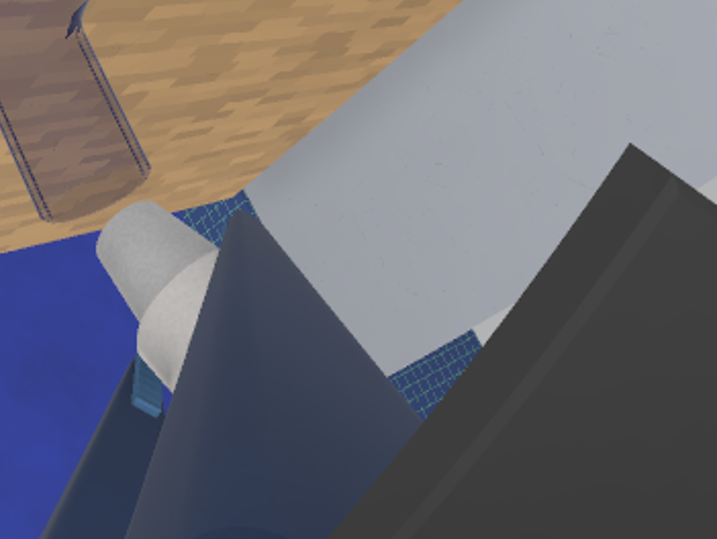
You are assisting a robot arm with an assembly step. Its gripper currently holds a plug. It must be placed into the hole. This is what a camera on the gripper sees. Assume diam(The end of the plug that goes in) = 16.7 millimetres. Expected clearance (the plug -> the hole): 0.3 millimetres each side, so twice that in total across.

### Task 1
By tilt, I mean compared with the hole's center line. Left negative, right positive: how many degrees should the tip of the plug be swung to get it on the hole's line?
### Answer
14°
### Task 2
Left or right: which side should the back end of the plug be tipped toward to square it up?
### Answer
Left
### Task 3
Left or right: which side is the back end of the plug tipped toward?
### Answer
Right
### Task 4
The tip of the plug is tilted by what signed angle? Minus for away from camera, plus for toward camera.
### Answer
-21°
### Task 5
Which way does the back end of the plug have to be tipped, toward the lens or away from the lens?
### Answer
Away from the lens
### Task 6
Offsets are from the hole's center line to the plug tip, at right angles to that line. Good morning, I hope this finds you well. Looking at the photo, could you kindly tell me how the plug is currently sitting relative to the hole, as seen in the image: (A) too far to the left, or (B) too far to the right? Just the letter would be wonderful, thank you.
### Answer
B
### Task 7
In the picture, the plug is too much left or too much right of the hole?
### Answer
Too much right
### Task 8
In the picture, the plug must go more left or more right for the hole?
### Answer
More left
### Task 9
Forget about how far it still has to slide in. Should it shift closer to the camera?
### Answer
No
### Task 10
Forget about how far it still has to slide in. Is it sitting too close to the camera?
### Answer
Yes
